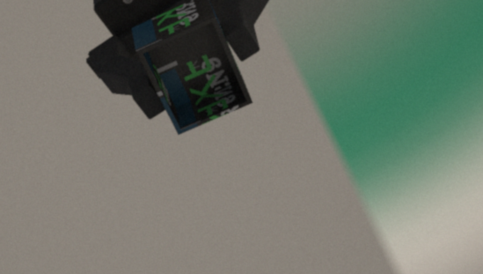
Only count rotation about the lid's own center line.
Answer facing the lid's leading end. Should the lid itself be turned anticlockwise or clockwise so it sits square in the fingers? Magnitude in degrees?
Anticlockwise, 9.7°
